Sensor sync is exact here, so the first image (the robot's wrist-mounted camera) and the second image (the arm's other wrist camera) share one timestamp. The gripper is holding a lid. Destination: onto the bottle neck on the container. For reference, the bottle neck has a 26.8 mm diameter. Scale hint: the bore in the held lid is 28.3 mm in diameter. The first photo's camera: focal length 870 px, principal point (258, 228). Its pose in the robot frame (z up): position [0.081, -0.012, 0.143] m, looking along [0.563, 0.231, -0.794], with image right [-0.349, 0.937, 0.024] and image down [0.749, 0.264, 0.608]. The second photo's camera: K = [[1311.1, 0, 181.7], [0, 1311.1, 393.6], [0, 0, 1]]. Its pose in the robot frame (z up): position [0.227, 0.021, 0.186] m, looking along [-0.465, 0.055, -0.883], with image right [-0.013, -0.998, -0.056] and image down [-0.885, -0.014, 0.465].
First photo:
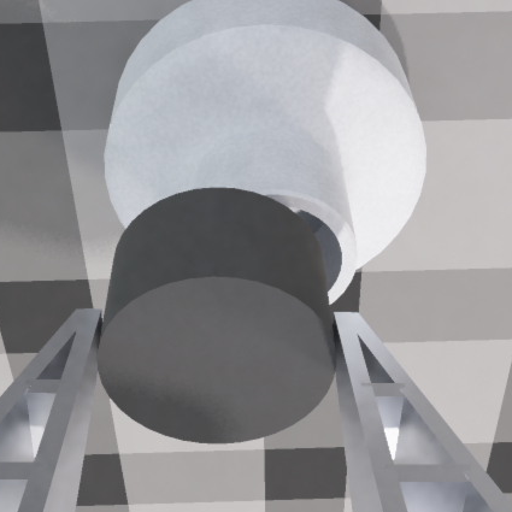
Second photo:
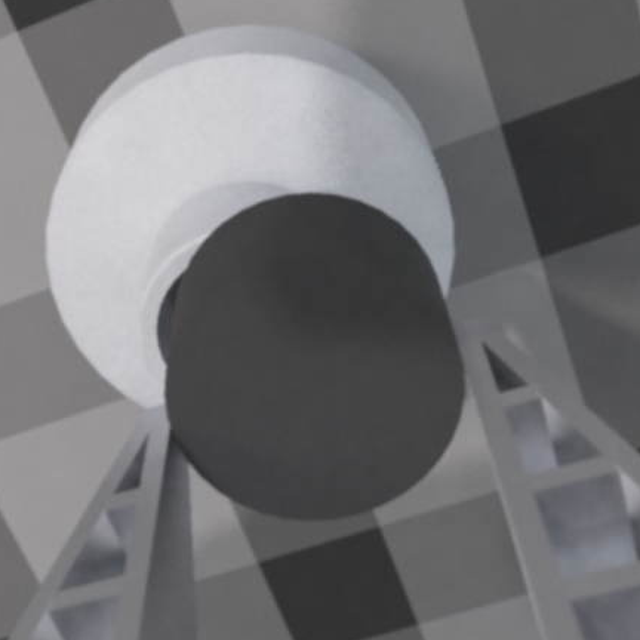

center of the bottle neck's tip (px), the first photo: (270, 263)
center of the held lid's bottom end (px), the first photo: (219, 272)
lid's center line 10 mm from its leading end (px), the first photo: (218, 318)
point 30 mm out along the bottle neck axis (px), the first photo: (279, 415)
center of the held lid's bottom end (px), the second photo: (308, 318)
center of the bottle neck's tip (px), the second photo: (246, 332)
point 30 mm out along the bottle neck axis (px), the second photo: (242, 457)
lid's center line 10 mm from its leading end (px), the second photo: (310, 355)
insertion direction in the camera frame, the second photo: [0.06, -0.47, 0.88]
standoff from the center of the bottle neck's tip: 2 mm
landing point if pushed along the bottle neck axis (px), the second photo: (307, 312)
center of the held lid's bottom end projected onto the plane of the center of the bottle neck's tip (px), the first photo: (219, 264)
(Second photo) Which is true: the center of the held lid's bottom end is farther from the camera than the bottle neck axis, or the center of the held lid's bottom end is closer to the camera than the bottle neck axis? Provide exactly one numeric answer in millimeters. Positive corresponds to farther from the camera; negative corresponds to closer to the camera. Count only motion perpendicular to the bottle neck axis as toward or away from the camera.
-2
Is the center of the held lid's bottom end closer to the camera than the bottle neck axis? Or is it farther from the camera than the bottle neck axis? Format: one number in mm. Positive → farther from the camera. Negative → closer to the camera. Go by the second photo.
-2
